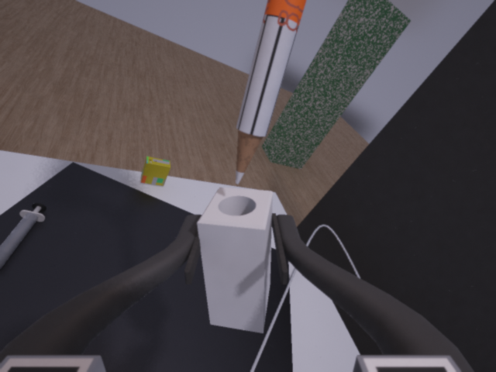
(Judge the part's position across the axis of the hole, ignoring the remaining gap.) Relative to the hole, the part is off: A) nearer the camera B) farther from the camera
B
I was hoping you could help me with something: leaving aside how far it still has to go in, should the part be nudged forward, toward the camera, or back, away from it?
forward
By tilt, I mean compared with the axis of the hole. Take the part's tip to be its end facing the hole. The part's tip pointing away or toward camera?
toward
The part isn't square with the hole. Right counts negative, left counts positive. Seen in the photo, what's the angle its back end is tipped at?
-16°
